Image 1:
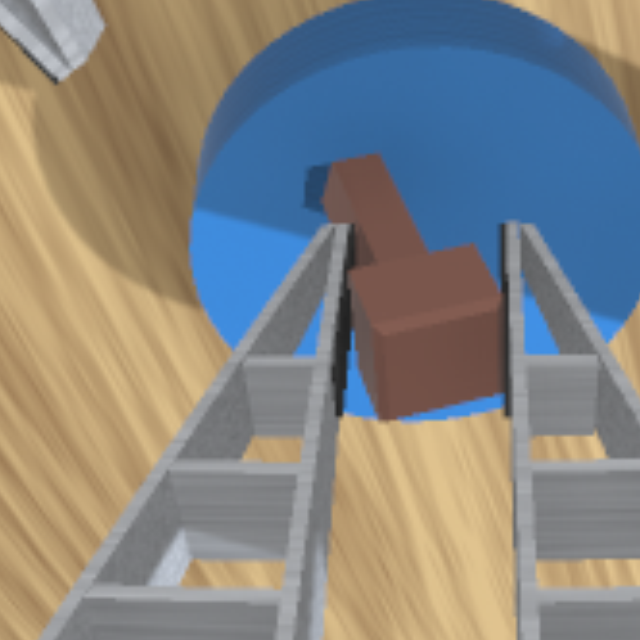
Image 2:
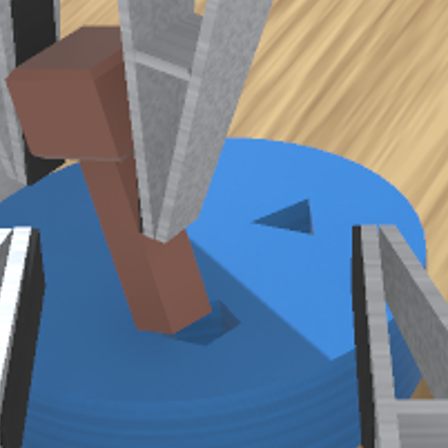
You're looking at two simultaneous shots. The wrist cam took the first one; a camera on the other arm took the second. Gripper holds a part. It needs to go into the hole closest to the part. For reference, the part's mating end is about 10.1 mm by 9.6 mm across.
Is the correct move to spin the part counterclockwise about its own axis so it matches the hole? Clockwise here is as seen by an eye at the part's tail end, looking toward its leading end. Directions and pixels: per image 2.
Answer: yes

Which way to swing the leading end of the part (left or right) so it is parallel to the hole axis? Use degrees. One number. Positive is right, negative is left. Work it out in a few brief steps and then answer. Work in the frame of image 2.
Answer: Leading end at x=175, y=314
30 mm back along its center line: x=104, y=101
If it were straight, that would be at x=147, y=107
The difference has a component of 43.0 px left
At about 8.34 px/mm, that's 43.0 / 8.34 = 5.2 mm
Its tail end leans asin(5.2 / 30) = 10° that way, so its leading end points right
Answer: -10

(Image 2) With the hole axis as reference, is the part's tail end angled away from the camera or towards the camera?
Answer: away
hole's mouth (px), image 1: x=338, y=189
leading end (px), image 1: x=357, y=184
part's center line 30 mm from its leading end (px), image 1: x=423, y=325
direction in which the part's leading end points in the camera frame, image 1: [-0.34, -0.58, 0.74]
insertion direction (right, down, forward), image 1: [-0.12, -0.62, 0.77]
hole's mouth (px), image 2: x=199, y=322
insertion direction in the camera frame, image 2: [0.06, 0.83, 0.55]
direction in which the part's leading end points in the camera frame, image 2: [0.25, 0.87, 0.43]
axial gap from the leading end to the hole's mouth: 1.2 mm
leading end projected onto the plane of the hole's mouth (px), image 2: x=176, y=322
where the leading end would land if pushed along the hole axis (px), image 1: x=357, y=178
